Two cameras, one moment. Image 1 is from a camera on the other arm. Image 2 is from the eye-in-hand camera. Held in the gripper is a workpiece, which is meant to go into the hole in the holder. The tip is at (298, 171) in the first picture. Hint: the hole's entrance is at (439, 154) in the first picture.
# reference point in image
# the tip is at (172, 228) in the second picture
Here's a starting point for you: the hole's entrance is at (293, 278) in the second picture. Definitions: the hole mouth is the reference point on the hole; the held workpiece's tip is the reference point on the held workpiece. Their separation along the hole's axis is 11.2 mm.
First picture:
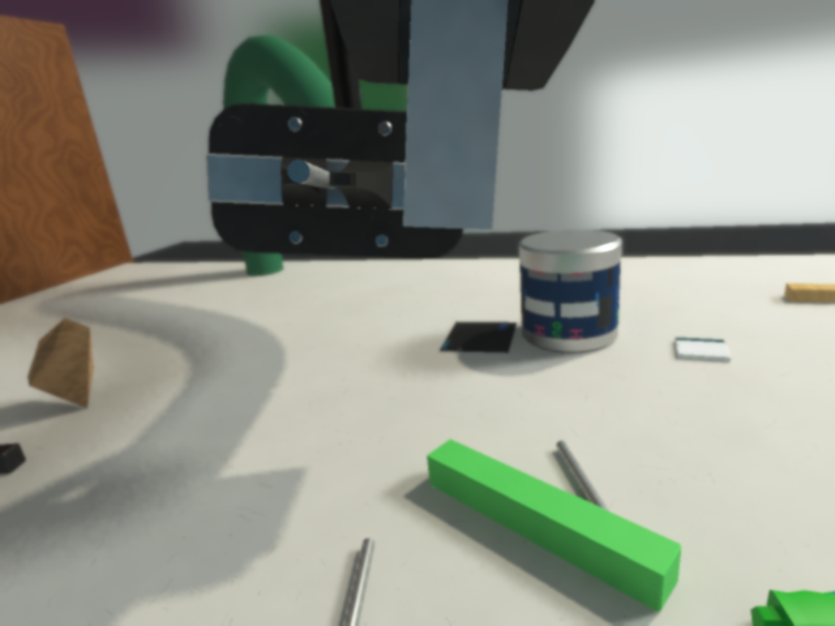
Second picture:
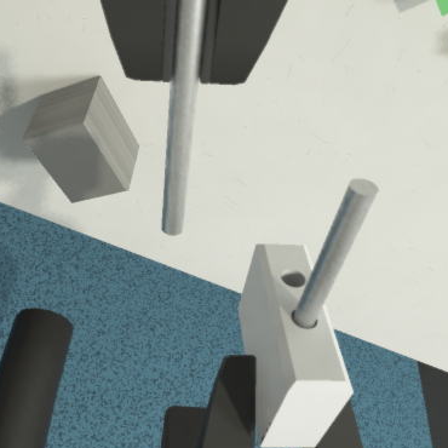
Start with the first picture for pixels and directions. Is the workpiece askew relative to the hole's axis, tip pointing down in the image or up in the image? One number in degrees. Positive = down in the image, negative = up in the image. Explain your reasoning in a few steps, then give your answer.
Tip at (298, 171)
50 mm back along its center line: (327, 180)
If it were straight, that would be at (329, 182)
The difference has a component of 2.4 px up in the image
At about 3.22 px/mm, that's 2.4 / 3.22 = 0.7 mm
Its back end leans asin(0.7 / 50) = 1° that way, so its tip points down in the image
Answer: +1

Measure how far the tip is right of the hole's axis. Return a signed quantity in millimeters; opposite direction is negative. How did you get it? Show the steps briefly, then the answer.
Tip at (298, 171), hole at (439, 154)
Gap along the axis ≈ 11.2 mm
Pushed straight in, it lands at (288, 167)
Its miss has a component of 151.7 px left
Scale that way ≈ 4.91 px/mm
Offset = 151.7 / 4.91 = 30.9 mm
Answer: -30.9

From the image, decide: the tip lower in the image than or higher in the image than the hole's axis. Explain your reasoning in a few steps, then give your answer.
Tip at (298, 171), hole at (439, 154)
Gap along the axis ≈ 11.2 mm
Pushed straight in, it lands at (288, 167)
Its miss has a component of 13.6 px down in the image
Scale that way ≈ 5.09 px/mm
Offset = 13.6 / 5.09 = 2.7 mm
Answer: lower
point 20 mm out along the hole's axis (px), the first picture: (433, 162)
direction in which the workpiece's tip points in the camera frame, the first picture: [0.04, 0.21, -0.98]
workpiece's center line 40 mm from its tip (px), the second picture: (187, 48)
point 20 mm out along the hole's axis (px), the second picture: (317, 214)
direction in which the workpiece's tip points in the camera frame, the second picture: [-0.06, 0.66, 0.75]
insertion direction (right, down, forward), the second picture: [-0.07, 0.67, 0.74]
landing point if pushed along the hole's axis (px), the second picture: (168, 262)
